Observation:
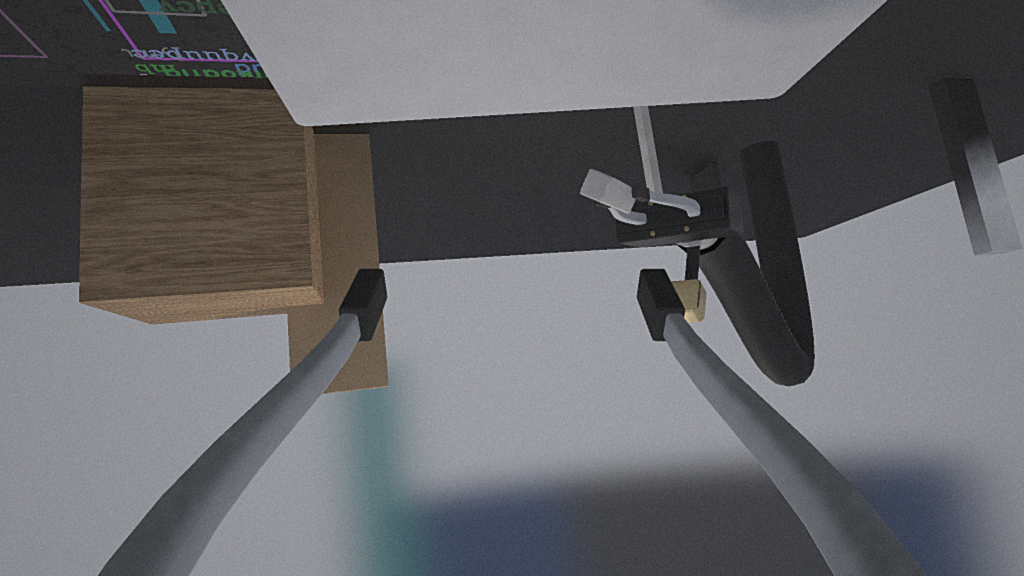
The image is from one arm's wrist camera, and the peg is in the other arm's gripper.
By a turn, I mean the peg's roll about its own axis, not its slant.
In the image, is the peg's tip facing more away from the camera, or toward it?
Toward

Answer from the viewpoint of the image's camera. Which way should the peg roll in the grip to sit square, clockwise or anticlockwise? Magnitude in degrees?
Anticlockwise, 30°
